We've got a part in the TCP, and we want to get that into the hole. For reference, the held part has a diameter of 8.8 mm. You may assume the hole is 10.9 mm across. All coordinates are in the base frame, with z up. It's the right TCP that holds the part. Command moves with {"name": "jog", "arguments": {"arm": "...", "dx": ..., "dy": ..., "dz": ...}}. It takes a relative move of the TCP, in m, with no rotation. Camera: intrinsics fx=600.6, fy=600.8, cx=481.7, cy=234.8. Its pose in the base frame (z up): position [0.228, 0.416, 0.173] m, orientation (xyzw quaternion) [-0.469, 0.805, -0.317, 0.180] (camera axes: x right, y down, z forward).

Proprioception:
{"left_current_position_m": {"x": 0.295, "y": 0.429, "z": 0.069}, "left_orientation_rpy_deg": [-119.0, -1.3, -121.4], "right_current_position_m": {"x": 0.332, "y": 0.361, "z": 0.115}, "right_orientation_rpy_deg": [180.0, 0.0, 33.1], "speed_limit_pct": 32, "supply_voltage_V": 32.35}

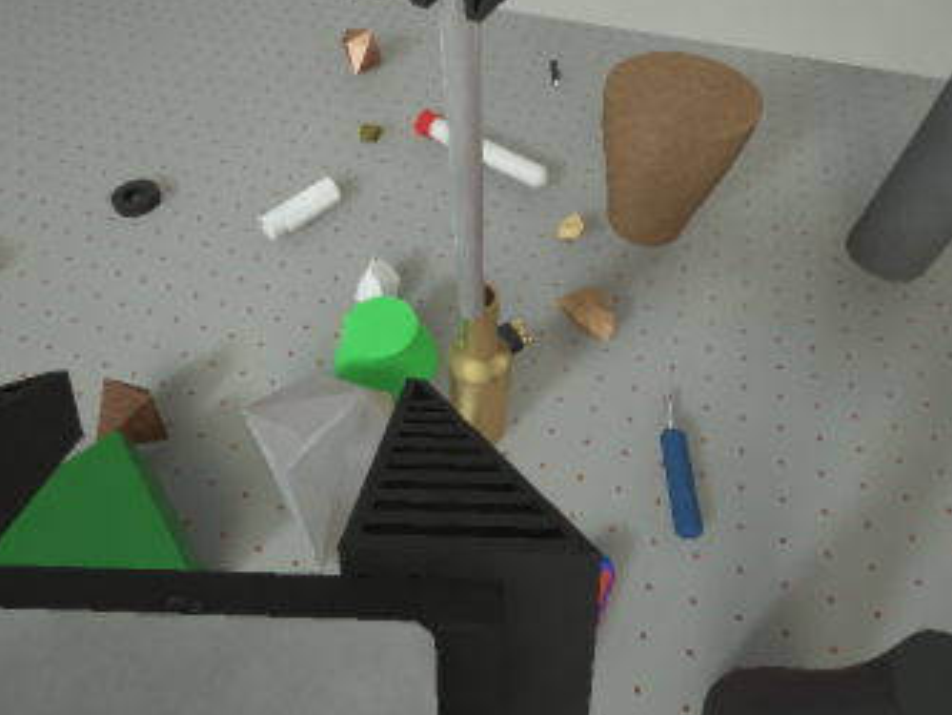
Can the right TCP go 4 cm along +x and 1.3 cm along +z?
{"name": "jog", "arguments": {"arm": "right", "dx": 0.040, "dy": 0.000, "dz": 0.013}}
